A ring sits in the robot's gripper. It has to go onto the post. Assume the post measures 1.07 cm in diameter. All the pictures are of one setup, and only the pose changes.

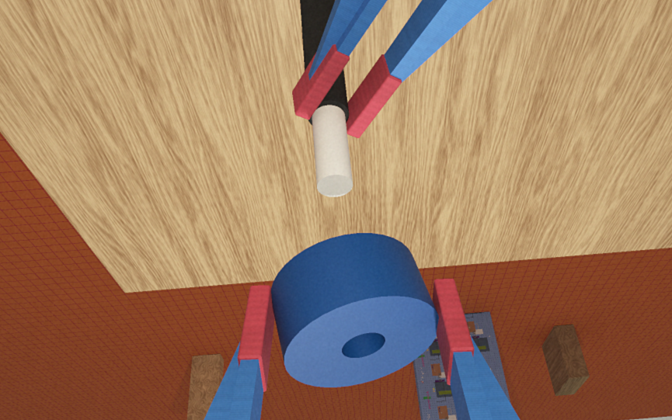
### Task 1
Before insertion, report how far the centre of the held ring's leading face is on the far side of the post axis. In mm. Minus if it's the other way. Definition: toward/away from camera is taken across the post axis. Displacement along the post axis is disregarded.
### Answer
1
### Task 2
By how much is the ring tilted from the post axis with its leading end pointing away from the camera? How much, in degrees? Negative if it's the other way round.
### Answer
8
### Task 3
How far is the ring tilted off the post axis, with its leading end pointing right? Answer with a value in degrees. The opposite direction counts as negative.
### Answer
-10
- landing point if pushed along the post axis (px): (334, 189)

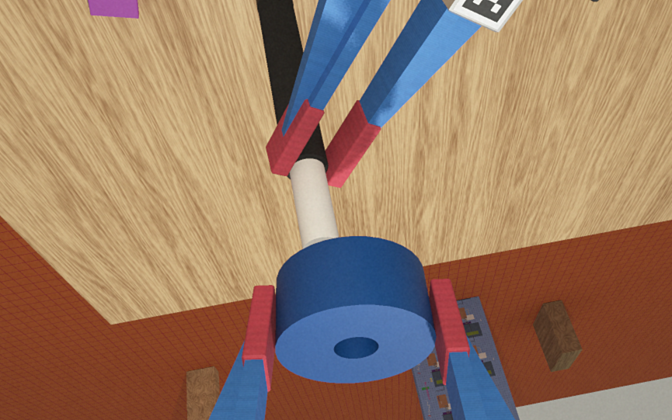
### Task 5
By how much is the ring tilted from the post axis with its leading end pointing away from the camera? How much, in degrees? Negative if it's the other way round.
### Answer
7
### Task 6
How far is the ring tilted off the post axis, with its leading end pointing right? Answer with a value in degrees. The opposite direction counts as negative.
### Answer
6
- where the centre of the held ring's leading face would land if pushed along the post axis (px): (342, 244)

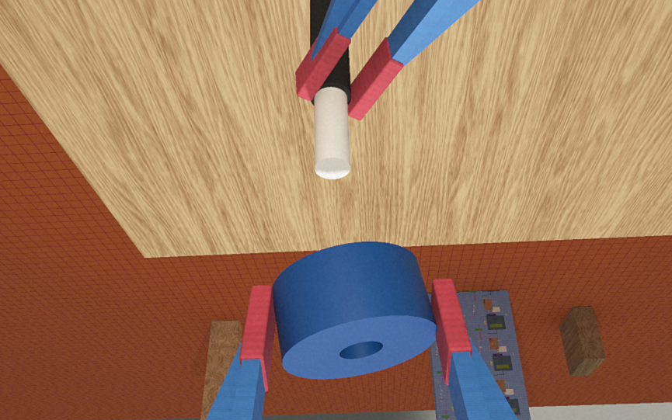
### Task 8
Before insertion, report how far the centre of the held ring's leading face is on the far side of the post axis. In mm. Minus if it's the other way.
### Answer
0
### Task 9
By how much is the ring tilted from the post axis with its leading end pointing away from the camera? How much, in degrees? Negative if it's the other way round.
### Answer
1
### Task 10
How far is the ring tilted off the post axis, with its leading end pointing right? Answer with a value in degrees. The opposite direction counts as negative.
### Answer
-9
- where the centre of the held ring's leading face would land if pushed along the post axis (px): (341, 167)

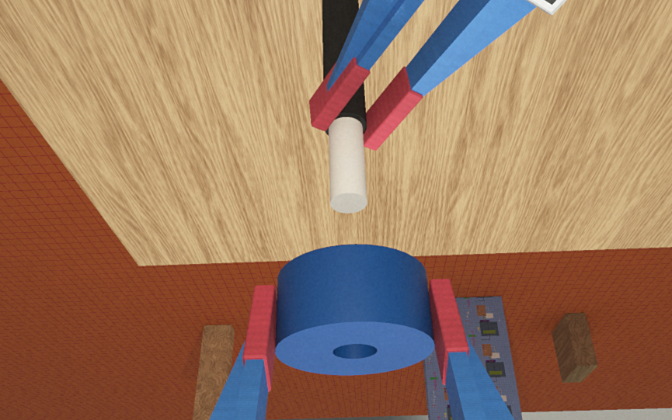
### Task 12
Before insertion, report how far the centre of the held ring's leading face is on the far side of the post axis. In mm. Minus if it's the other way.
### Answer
0
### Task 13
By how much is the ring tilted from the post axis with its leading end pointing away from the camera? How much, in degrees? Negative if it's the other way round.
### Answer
0
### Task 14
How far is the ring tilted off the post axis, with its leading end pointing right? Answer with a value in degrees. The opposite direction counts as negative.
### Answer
0
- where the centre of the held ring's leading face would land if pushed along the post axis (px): (348, 203)

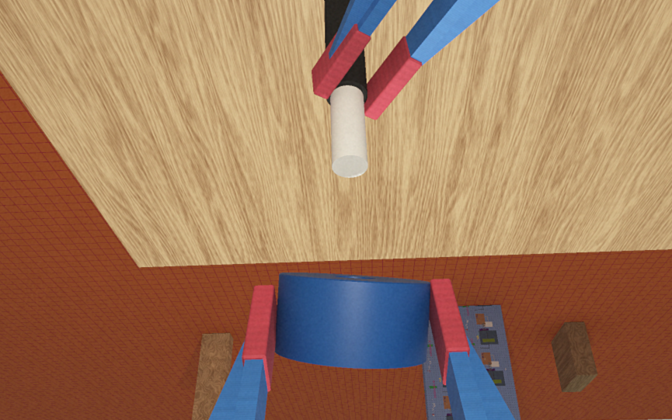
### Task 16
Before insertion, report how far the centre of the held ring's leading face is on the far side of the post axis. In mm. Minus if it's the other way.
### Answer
0
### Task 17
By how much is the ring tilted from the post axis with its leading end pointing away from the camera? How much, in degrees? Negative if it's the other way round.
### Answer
-29
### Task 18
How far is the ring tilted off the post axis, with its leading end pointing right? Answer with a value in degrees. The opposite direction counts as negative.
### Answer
6
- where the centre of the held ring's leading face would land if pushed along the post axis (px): (349, 166)

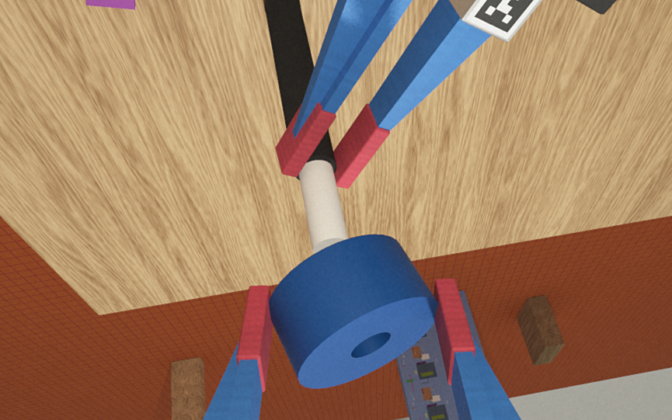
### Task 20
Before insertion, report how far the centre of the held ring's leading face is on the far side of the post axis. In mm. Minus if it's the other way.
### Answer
-4
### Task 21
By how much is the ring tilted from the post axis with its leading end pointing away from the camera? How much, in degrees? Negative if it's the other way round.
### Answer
1
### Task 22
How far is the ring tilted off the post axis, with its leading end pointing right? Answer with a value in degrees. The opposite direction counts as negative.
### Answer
-16
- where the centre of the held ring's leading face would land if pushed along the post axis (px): (328, 240)

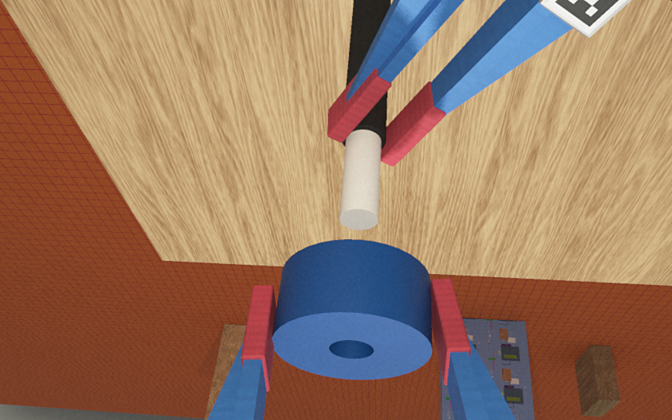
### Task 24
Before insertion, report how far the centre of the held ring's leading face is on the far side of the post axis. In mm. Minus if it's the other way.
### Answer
5
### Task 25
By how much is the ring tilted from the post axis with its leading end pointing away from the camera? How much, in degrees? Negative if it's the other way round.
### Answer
4
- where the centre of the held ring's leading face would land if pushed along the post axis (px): (358, 229)

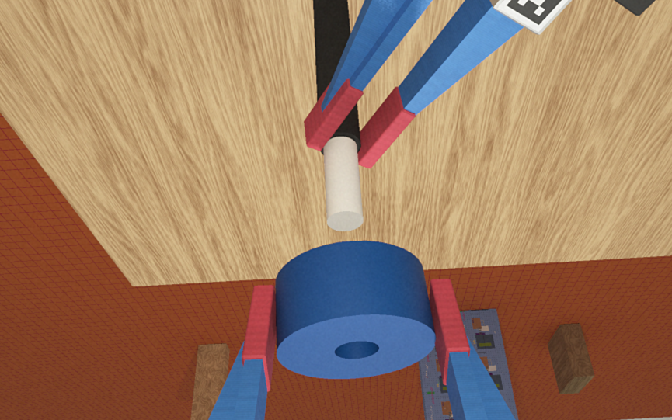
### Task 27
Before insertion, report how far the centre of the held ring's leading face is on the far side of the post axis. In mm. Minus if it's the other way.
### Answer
-4
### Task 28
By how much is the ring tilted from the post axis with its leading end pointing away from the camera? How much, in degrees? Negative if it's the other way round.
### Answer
2
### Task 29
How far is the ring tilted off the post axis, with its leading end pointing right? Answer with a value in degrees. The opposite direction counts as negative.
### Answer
-2
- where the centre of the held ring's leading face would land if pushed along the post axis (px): (345, 214)
